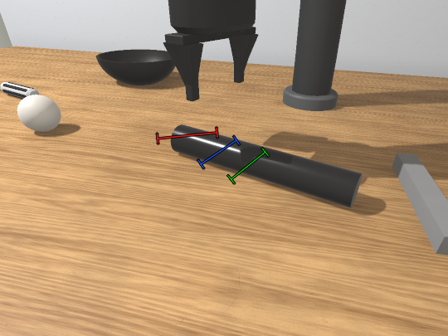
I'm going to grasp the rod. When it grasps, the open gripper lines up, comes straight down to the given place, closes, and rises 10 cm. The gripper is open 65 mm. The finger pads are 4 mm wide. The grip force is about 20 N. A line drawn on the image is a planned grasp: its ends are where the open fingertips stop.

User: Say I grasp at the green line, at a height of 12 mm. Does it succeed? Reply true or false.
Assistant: true
